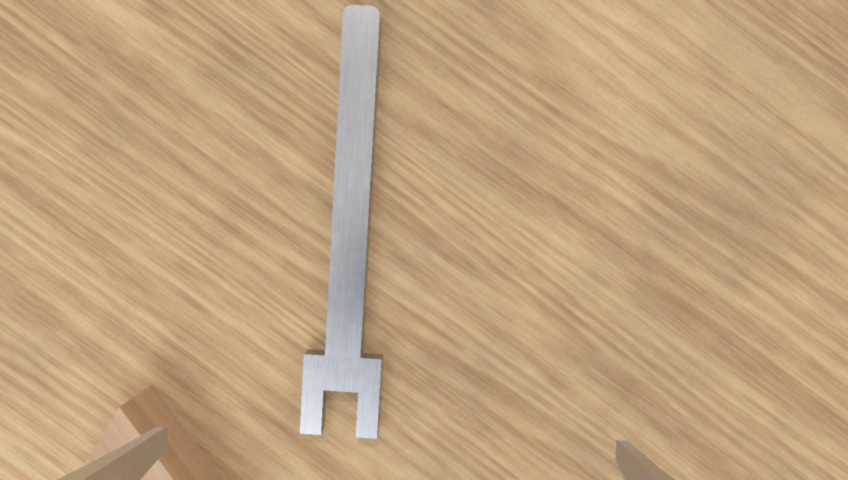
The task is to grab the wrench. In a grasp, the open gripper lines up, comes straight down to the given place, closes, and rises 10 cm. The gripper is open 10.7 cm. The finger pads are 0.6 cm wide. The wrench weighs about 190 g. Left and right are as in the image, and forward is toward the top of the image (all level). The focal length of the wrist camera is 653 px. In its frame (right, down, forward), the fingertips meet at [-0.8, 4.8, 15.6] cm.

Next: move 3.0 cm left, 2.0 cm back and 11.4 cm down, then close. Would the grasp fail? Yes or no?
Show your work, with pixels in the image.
Open fingertips: [209, 380] and [466, 386]
Their height above the table: 0.3 cm
Way in: clear.
The fingers overlap it by 0.5 cm from their tips.
Width at the pads: 3.1 cm
Once gripped, the pads press on it head-on.
Weight: about 190 g
Center of mass: [350, 245], 5.9 cm horizontally from the middle of where it's gripped
The pads can hold that.
Answer: No
